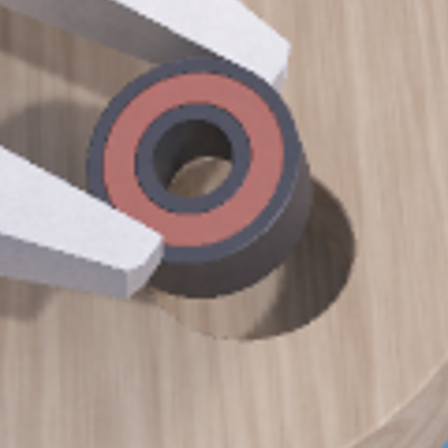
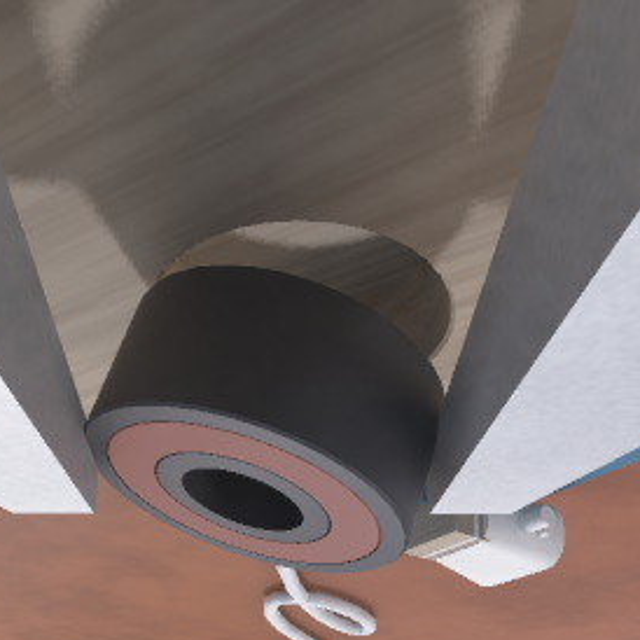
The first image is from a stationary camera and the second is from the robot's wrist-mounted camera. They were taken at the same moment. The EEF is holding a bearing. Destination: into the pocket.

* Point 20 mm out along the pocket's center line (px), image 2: [296, 488]
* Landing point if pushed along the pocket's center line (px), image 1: [206, 235]
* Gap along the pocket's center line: 10.3 mm
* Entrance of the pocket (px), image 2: [299, 327]
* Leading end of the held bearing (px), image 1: [207, 195]
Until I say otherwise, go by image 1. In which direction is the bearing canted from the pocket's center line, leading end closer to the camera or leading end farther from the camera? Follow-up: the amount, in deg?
Farther, 14°
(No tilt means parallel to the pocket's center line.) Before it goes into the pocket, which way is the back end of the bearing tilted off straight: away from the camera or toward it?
The back end is tilted 14° toward the camera.
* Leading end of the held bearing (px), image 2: [286, 378]
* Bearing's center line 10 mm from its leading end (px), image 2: [256, 461]
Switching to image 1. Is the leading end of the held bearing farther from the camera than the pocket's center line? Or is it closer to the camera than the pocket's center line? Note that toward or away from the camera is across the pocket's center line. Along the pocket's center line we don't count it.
Farther
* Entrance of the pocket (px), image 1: [245, 245]
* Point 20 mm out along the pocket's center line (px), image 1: [246, 166]
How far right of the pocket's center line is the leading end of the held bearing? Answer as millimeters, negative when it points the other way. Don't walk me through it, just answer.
-6.1
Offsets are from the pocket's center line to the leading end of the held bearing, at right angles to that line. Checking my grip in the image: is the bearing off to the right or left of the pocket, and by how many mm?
Left, 6.1 mm
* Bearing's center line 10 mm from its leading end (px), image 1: [197, 169]
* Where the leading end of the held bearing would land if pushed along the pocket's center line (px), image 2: [288, 293]
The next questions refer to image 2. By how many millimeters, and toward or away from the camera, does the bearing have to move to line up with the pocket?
6.2 mm away from the camera.
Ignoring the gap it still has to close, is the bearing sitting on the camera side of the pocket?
Yes
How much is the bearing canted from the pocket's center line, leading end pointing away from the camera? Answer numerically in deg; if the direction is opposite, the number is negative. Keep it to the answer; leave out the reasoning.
1
